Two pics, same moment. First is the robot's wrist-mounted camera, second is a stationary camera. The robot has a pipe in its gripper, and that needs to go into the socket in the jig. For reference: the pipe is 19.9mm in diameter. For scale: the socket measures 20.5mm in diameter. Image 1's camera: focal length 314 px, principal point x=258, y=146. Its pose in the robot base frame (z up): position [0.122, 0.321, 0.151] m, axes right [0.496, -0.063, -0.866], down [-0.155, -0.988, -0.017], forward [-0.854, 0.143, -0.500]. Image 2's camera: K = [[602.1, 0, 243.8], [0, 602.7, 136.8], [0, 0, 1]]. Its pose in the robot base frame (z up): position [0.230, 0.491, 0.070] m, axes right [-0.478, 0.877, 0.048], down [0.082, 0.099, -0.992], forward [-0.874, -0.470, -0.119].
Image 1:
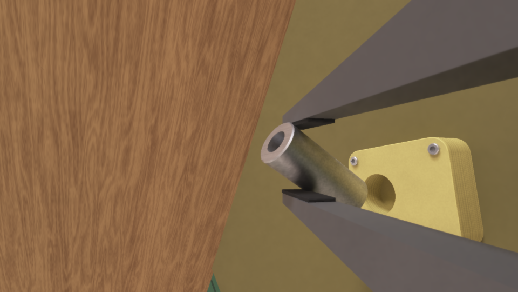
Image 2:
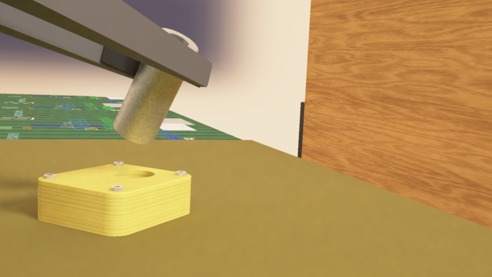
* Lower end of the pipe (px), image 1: x=349, y=196
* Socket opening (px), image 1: x=377, y=194
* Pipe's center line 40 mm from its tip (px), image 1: x=291, y=153
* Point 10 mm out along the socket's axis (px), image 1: x=364, y=195
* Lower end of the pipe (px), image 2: x=133, y=131
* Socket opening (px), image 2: x=132, y=173
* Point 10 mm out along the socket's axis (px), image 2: x=133, y=152
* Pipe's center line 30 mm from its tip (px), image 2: x=159, y=76
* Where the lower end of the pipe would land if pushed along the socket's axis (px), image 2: x=132, y=173
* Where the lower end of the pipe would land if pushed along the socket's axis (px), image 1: x=377, y=194
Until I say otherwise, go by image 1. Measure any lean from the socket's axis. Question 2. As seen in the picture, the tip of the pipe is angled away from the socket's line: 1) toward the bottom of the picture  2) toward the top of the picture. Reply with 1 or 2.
1
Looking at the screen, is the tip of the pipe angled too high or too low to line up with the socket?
Too low
